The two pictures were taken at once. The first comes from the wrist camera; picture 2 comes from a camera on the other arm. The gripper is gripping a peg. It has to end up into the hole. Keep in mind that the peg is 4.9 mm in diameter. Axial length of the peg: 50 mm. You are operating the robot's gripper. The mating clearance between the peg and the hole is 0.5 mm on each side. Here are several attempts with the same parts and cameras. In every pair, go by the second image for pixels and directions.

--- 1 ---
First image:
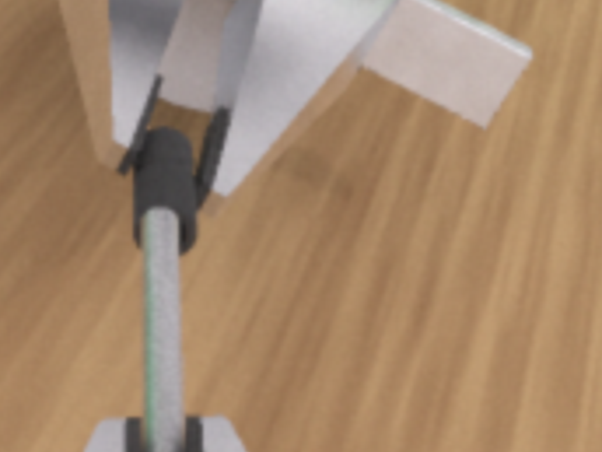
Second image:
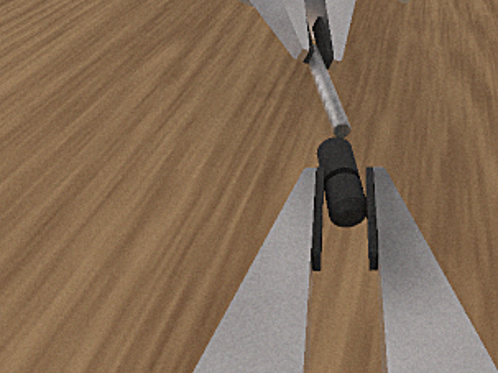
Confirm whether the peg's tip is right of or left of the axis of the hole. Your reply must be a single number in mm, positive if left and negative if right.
-3.2
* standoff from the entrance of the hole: 3.2 mm

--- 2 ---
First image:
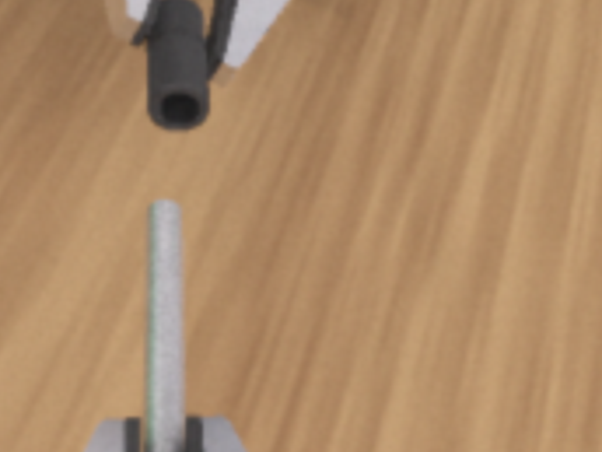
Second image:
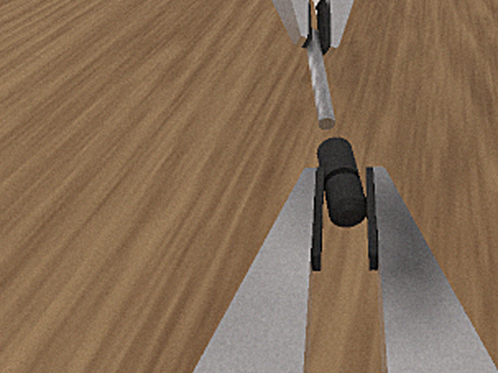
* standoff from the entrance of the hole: 17.2 mm

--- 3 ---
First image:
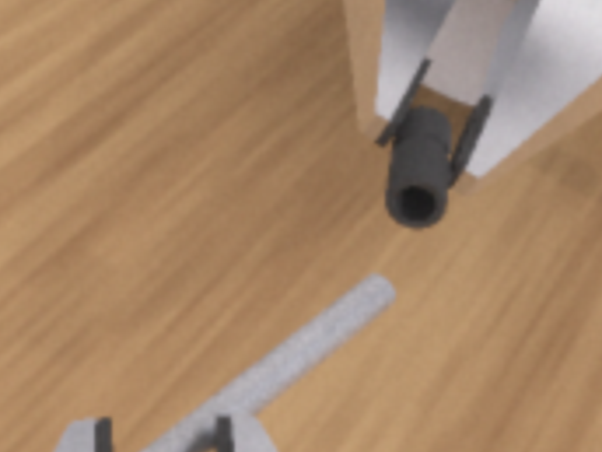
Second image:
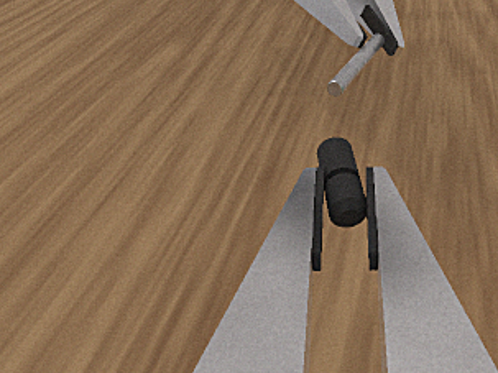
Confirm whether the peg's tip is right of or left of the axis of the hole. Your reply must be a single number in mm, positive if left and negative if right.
-4.1
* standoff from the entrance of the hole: 26.1 mm

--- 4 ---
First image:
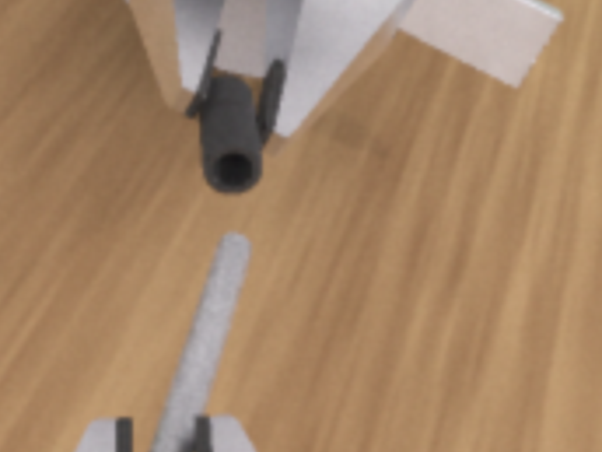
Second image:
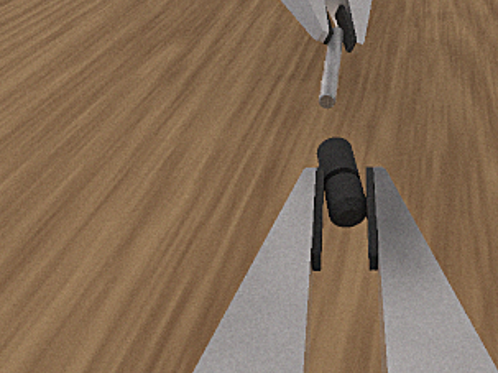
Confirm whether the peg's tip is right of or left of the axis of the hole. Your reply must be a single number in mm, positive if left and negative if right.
-1.2
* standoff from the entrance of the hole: 21.2 mm
